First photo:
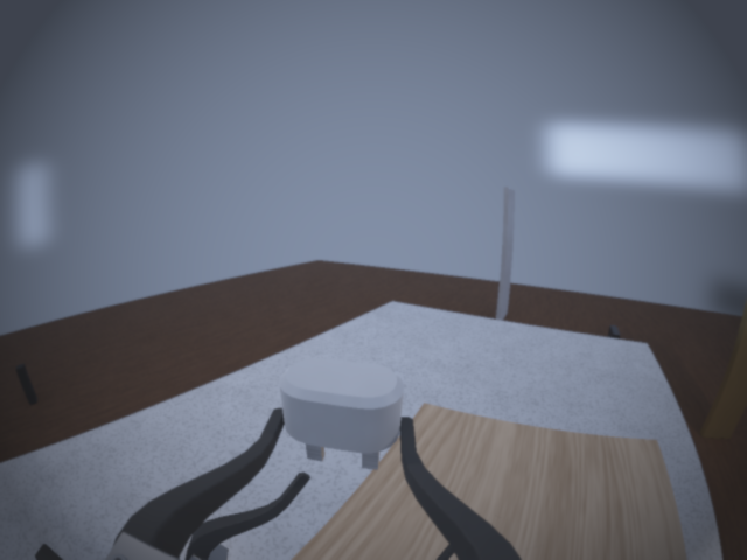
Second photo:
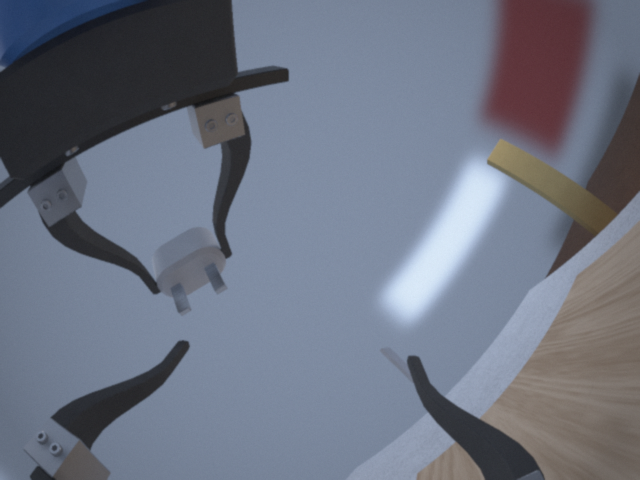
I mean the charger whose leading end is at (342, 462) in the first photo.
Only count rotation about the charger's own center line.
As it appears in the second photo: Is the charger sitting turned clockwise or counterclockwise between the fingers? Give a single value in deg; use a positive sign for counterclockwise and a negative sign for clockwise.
6.0
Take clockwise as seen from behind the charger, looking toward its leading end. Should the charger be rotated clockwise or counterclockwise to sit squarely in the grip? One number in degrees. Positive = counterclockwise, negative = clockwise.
6.0
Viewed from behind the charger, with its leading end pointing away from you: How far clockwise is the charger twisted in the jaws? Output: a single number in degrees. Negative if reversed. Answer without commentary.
6.0
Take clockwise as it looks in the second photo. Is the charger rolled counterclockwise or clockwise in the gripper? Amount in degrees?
6.0° counterclockwise
